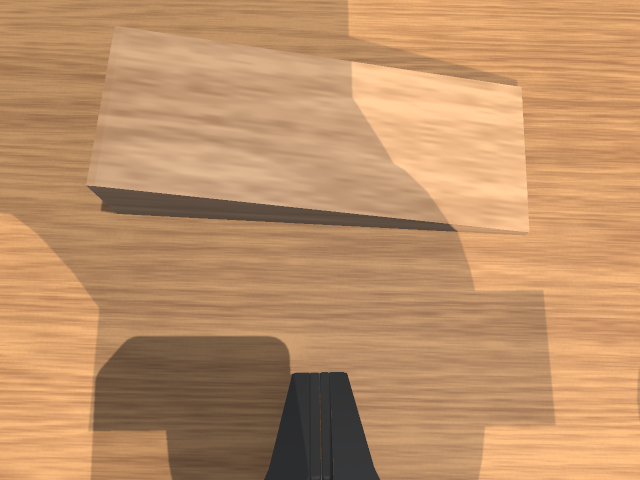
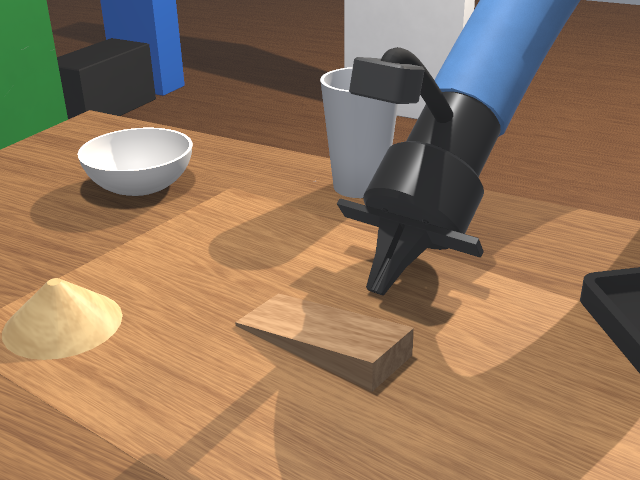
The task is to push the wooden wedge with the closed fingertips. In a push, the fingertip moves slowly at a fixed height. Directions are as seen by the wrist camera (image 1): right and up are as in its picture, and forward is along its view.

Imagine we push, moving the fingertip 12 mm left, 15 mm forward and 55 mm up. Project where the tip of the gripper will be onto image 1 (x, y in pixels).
(277, 168)

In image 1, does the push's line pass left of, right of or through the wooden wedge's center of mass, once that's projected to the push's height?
Through it

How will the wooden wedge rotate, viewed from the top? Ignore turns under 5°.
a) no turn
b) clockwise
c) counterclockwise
a
